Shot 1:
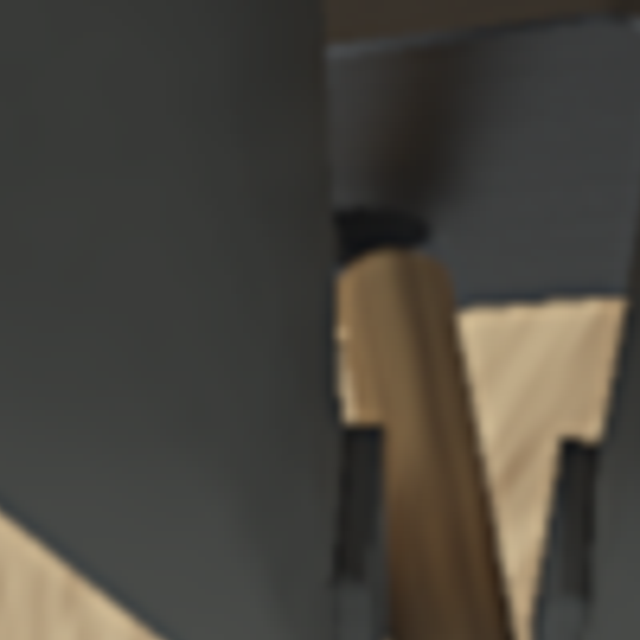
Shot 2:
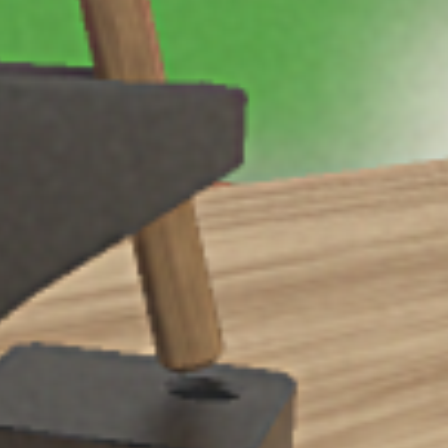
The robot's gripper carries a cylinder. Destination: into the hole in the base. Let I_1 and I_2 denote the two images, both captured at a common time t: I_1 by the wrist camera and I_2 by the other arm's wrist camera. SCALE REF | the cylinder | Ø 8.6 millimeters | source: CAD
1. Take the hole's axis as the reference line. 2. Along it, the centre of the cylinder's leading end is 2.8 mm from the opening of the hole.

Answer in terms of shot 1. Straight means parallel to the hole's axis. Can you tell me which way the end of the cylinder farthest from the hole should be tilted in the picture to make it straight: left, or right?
Left
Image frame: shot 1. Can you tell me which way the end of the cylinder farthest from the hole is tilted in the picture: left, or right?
Right
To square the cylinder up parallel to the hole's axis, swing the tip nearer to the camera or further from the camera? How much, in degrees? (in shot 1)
Nearer, 11°
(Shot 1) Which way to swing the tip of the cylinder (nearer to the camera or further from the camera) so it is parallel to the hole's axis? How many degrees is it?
Nearer, 11°
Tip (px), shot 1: (390, 273)
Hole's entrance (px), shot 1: (372, 240)
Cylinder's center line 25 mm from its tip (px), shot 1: (441, 566)
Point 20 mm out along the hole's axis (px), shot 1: (351, 491)
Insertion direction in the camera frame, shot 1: [0.11, -0.96, 0.26]
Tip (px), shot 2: (193, 365)
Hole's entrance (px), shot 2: (204, 389)
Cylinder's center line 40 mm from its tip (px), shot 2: (126, 57)
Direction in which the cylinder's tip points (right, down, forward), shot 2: [0.21, 0.97, 0.08]
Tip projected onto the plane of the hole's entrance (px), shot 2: (192, 387)
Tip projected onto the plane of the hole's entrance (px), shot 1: (393, 239)
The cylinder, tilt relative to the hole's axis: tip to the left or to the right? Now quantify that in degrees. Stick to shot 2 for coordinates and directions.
Right, 16°
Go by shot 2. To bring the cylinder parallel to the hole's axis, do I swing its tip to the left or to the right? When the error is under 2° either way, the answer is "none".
Left
